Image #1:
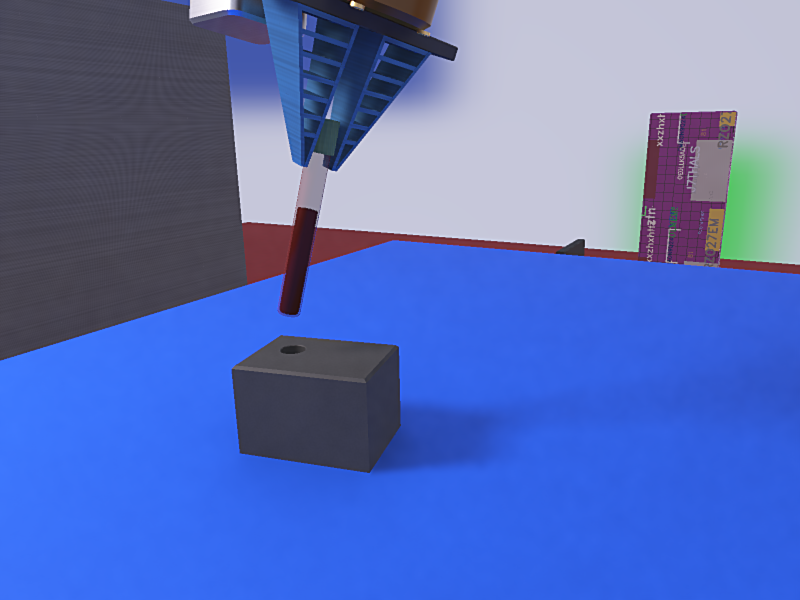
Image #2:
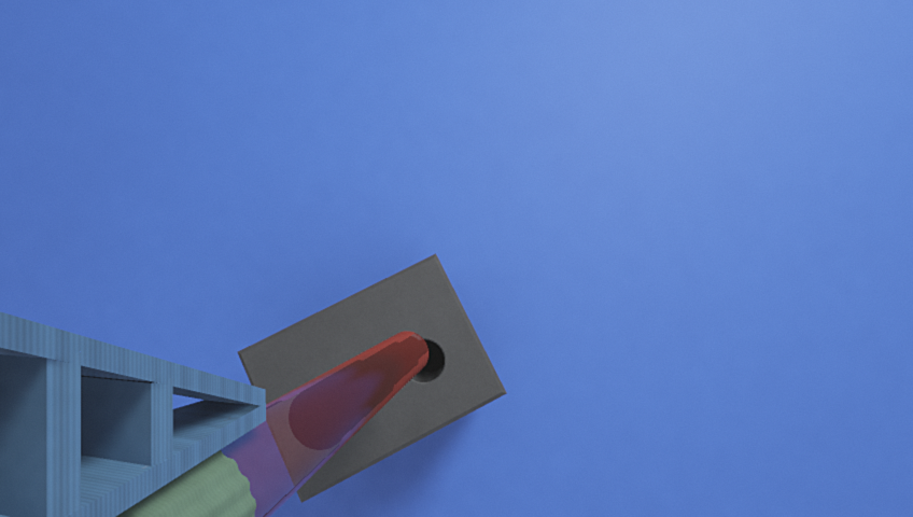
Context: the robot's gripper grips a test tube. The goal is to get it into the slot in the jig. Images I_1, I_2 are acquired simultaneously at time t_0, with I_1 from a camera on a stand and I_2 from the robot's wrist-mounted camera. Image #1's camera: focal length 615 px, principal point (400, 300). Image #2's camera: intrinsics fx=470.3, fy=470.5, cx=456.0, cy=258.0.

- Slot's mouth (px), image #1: (293, 349)
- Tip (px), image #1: (288, 313)
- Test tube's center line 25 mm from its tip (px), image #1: (298, 259)
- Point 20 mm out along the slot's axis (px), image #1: (290, 307)
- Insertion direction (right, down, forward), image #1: [0.02, 0.96, 0.27]
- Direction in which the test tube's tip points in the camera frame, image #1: [-0.22, 0.94, 0.27]
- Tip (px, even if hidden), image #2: (408, 352)
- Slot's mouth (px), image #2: (423, 360)
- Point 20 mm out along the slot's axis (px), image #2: (418, 365)
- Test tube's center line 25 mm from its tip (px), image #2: (372, 378)
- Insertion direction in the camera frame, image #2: [-0.01, 0.16, 0.99]
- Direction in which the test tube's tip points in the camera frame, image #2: [0.17, 0.00, 0.99]
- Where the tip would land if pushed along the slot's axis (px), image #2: (414, 349)
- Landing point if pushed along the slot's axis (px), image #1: (291, 352)
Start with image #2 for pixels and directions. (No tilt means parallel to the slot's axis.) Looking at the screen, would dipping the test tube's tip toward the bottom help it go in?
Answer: Yes
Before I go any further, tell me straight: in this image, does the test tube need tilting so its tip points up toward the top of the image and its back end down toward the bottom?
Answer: No
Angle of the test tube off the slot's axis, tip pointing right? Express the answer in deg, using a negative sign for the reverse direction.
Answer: 10
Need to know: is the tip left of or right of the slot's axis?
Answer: Left
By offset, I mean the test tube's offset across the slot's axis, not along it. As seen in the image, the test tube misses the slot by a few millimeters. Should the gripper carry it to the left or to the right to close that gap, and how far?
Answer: To the right, 3 mm
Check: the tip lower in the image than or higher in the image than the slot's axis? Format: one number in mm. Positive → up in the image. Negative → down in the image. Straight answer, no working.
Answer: 3
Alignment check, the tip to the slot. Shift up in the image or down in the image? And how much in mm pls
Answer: 3 mm down
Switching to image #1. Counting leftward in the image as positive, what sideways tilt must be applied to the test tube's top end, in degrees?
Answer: 14°
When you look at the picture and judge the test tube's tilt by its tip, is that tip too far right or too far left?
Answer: The tip is too far left.
